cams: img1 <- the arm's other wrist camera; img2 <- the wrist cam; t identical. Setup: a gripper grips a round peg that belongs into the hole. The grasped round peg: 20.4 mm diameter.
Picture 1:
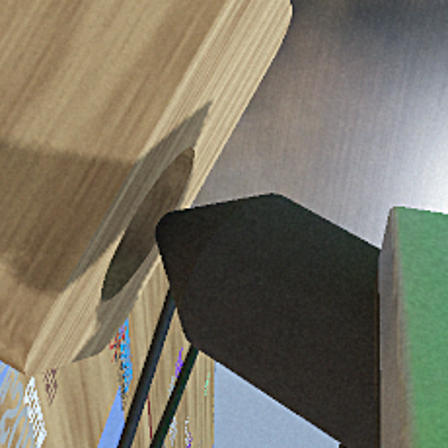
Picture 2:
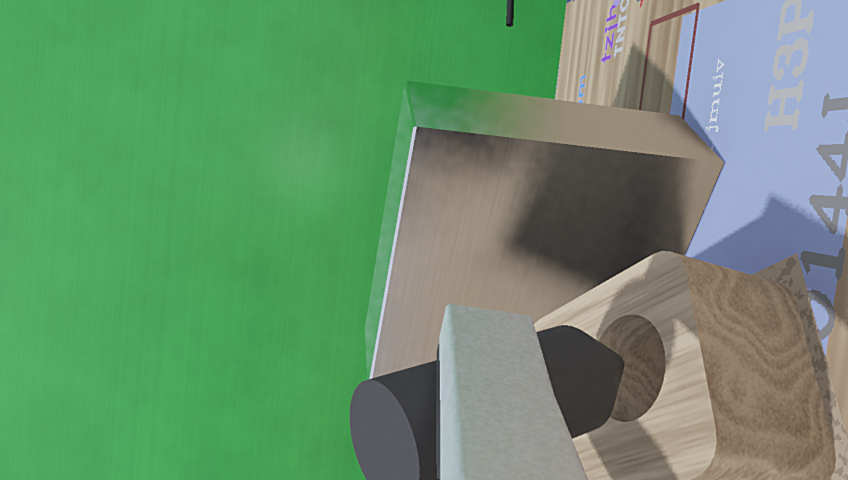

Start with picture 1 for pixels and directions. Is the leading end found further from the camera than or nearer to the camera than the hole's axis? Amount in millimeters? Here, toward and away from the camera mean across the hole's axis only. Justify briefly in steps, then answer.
Picture 1: leading end at (166, 226), hole at (149, 223)
Picture 2: leading end at (616, 363), hole at (626, 367)
Let g be the gap along the axis, d the offset away from picture 1's camera, and s the offset downward in picture 1
s ≈ -0.7 mm
In picture 1 it looks 2.0 mm out along the axis: 0.98 g + 0.19 d = 2.0
In picture 2 it looks -0.4 mm across the axis (down is positive): -0.94 d - 0.35 s = -0.4
Solving: g = 1.9 mm, d = 0.7 mm
So: 0.7 mm further

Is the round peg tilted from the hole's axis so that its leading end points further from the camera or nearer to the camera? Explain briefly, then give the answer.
If it were straight, the round peg would be seen about 80° from end-on
It's seen about 57° from end-on
Its rear end leans 80 - 57 = 23° nearer to the camera, so its leading end points further from the camera
So: Further
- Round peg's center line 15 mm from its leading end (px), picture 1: (259, 282)
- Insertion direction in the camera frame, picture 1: [-0.88, -0.47, 0.09]
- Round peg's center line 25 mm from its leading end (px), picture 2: (523, 394)
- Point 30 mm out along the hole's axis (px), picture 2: (499, 342)
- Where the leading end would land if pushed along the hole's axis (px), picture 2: (623, 364)
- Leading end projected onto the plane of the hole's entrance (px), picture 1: (153, 219)
